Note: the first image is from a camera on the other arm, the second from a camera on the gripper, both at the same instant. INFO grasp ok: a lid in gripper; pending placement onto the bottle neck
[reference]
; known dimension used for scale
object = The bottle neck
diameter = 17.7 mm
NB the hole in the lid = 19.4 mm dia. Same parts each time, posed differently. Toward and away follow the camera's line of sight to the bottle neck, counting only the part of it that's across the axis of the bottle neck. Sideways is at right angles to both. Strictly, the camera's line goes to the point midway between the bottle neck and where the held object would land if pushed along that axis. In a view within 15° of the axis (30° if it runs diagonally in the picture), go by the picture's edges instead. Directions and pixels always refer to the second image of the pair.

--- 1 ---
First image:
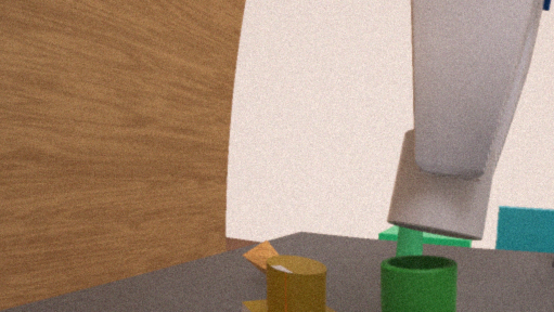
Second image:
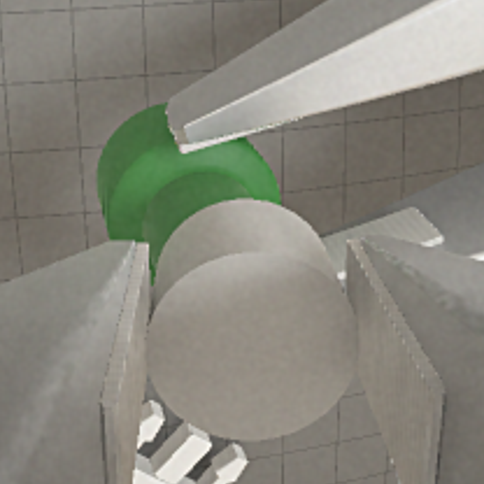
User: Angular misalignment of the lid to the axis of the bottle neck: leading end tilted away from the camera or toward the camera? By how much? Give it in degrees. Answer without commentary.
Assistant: 13° away
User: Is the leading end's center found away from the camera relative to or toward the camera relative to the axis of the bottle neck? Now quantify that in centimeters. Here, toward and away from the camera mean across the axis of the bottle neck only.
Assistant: 0.31 cm toward
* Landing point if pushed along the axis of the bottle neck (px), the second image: (229, 256)
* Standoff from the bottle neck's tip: 0.72 cm

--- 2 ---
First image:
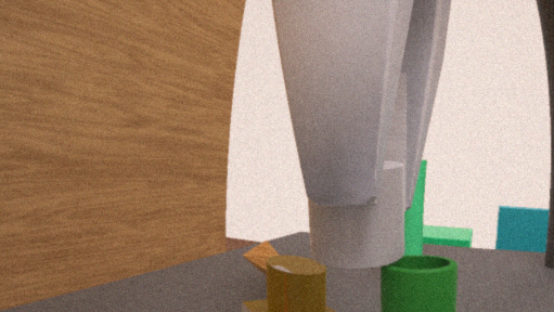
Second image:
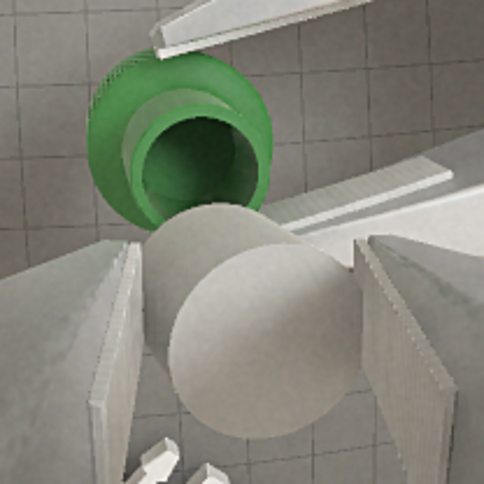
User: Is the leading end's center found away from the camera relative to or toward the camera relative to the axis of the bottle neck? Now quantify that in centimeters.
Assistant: 1.34 cm away
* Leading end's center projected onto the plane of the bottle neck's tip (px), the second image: (212, 283)
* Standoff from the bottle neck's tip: 0.17 cm

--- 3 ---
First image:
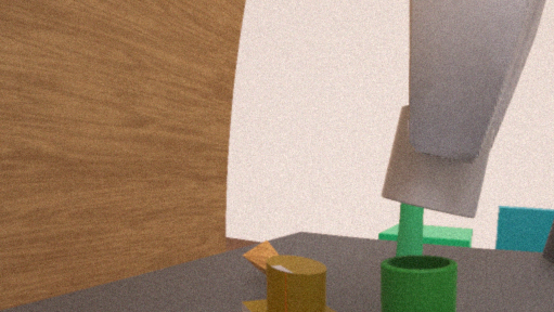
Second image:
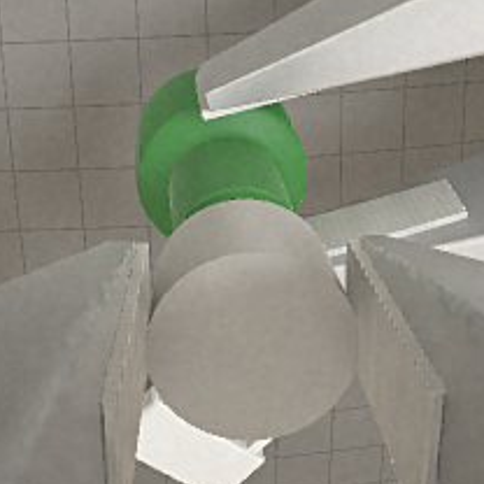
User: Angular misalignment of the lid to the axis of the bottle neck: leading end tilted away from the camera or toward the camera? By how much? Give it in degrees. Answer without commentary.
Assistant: 13° away
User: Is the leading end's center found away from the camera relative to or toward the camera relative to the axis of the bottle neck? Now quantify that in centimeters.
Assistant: 0.19 cm toward
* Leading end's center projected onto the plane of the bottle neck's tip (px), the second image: (232, 233)
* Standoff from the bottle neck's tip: 1.26 cm

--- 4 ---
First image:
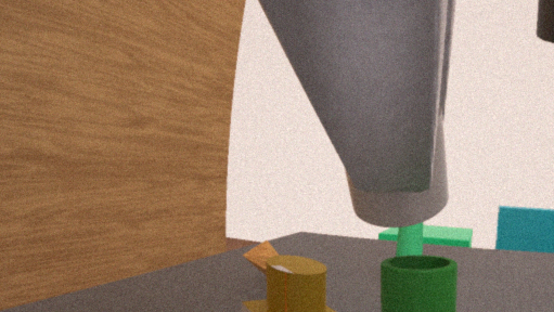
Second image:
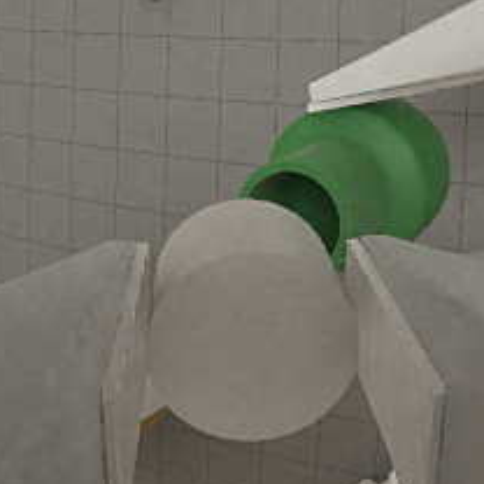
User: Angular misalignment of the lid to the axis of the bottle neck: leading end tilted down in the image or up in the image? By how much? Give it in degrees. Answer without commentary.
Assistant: 1° up
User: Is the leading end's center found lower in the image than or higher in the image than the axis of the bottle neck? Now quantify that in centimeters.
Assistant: 0.43 cm lower
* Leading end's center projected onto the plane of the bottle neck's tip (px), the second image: (289, 251)
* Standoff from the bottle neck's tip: 1.43 cm
